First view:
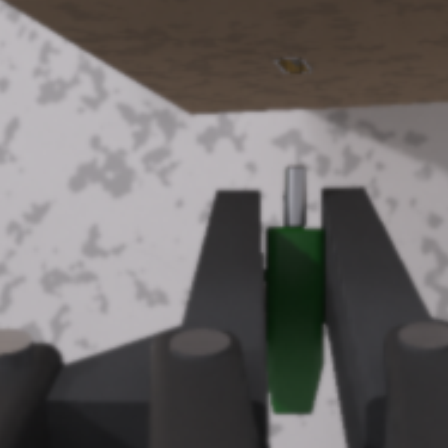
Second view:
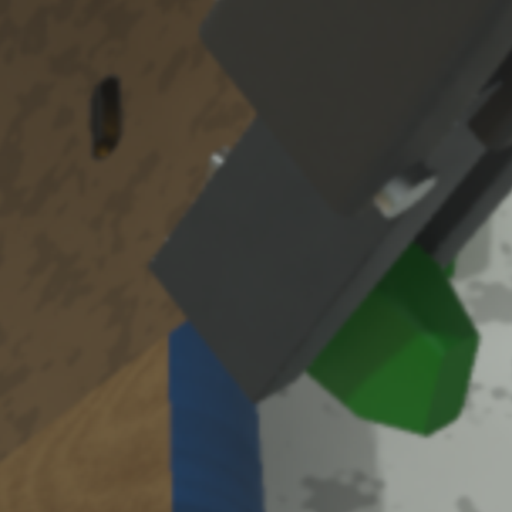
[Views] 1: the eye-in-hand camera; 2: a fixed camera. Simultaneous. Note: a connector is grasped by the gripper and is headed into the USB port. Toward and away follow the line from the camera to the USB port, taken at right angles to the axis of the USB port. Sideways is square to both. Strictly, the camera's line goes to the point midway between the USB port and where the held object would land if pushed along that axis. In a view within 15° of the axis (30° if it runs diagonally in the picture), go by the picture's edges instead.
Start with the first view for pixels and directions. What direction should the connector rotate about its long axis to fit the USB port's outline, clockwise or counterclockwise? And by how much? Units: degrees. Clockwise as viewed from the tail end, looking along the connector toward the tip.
11° counterclockwise
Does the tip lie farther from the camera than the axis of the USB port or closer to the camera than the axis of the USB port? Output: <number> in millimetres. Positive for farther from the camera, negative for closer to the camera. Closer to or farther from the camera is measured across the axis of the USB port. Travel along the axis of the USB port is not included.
-1.1
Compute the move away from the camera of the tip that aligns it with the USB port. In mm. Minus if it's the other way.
1.1
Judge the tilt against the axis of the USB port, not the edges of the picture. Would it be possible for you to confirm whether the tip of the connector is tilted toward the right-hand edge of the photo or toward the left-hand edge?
It is tilted toward the right-hand edge.
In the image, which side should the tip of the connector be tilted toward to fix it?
Left
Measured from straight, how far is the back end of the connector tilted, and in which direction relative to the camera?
2°, away from the camera
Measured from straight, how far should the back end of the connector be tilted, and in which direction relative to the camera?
2°, toward the camera
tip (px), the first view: [295, 167]
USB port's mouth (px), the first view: [293, 66]
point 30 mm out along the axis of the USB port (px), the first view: [300, 319]
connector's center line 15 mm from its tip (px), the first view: [293, 296]
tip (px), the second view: [211, 185]
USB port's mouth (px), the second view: [105, 117]
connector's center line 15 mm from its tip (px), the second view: [338, 290]
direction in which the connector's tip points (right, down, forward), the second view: [-0.71, -0.52, 0.47]
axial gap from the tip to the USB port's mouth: 12.3 mm
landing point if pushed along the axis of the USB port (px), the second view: [105, 108]
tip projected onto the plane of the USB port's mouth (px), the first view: [292, 64]
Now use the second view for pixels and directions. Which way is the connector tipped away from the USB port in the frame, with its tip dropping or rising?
rising
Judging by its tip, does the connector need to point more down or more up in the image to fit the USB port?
down
